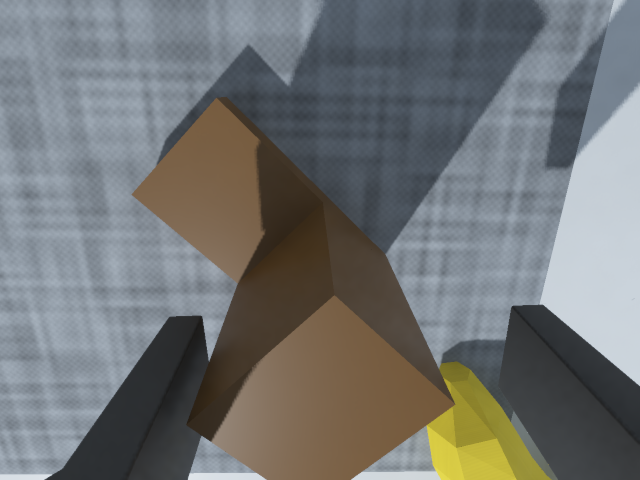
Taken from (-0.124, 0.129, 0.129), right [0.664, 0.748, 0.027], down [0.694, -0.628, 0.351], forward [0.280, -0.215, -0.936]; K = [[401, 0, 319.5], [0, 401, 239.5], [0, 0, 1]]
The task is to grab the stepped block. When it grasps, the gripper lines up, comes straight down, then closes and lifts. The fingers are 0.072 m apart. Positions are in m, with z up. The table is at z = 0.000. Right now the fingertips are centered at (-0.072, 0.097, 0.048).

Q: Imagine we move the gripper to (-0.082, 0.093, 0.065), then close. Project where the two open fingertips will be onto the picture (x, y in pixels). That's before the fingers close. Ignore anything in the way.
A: (134, 393) and (497, 381)

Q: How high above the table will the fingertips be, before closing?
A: 0.065 m

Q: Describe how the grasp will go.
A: It's held firmly, and lifts cleanly.

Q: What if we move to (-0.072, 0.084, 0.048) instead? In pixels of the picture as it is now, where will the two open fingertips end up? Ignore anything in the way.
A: (172, 387) and (460, 377)

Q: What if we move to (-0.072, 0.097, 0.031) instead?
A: (222, 320) and (477, 312)

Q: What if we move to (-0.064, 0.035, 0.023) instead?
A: (117, 430) and (330, 423)

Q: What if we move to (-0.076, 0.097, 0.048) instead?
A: (195, 347) and (494, 337)

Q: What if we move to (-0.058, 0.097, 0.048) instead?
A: (249, 392) and (533, 382)

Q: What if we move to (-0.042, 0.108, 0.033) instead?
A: (319, 369) and (565, 360)
